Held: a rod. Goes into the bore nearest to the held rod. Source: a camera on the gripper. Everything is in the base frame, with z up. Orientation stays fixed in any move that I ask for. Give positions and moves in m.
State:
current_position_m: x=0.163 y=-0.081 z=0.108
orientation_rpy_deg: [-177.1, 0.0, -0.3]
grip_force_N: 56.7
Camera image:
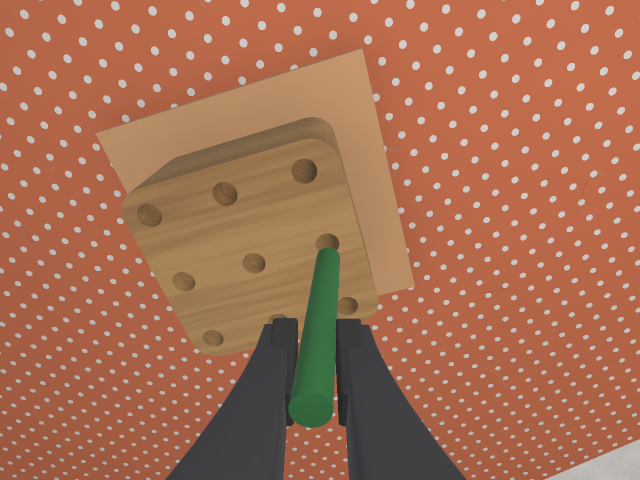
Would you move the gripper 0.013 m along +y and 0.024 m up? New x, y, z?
x=0.163 y=-0.068 z=0.132
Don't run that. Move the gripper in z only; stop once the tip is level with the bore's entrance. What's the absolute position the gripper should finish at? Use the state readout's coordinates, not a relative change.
x=0.163 y=-0.081 z=0.098
